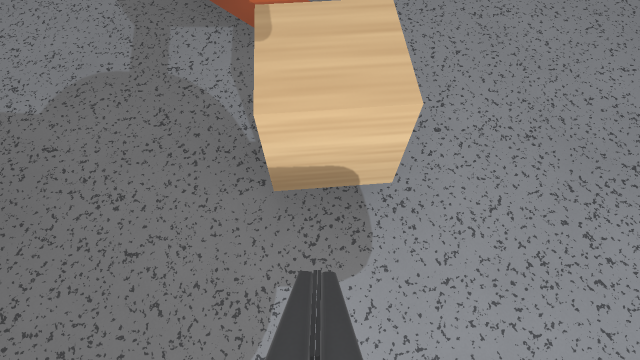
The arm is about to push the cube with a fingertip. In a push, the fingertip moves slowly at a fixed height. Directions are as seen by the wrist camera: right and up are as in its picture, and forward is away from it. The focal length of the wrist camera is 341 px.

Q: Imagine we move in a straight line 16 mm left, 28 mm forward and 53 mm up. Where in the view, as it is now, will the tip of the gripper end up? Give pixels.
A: (274, 109)

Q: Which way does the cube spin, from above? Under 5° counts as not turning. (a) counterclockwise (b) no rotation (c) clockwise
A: c

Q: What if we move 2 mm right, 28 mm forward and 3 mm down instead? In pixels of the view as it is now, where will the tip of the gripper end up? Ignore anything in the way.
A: (322, 266)

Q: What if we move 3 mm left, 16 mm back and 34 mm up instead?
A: (304, 150)
